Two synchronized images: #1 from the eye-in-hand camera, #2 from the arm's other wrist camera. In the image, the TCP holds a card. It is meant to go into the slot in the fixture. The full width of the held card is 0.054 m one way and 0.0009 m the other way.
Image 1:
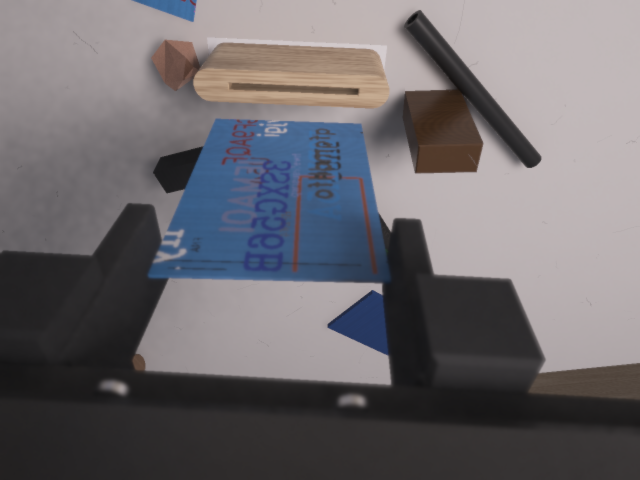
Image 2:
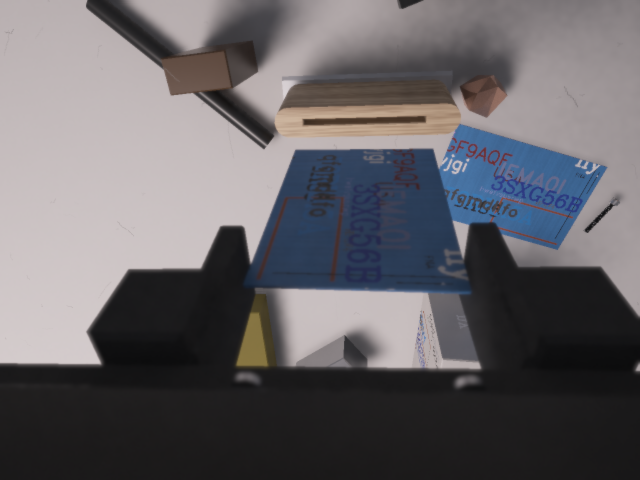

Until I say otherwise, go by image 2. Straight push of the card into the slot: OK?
Yes. It's lined up and straight, so guide it straight in.
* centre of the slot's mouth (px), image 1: [293, 89]
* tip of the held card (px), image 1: [288, 121]
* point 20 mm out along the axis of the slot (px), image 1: [290, 107]
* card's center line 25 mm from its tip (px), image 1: [285, 153]
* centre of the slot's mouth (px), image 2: [364, 120]
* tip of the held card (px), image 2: [363, 150]
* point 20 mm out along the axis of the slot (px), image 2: [364, 136]
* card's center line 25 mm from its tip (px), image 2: [361, 177]
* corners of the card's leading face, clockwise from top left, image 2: [298, 149], [429, 148], [429, 150], [298, 151]
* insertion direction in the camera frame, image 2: [0.08, -0.56, 0.83]
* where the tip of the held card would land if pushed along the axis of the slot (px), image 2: [363, 120]
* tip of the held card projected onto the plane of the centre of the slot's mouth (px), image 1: [294, 89]
